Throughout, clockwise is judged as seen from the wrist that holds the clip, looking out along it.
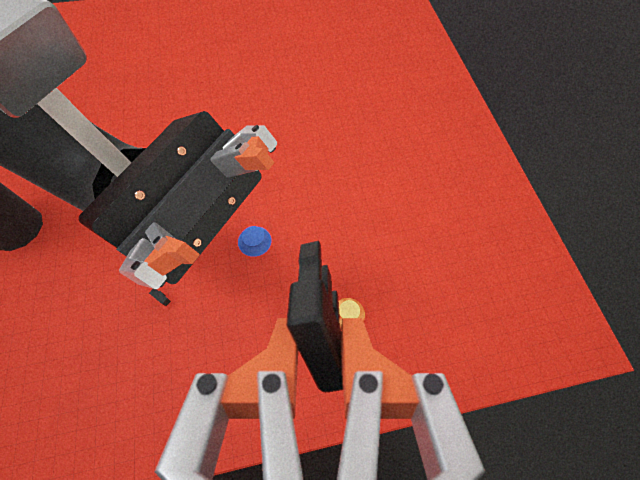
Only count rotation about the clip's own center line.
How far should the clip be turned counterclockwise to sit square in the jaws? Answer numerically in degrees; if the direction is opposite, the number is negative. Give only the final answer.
-16

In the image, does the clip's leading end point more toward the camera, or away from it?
away

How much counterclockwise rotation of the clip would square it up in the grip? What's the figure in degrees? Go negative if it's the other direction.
-16
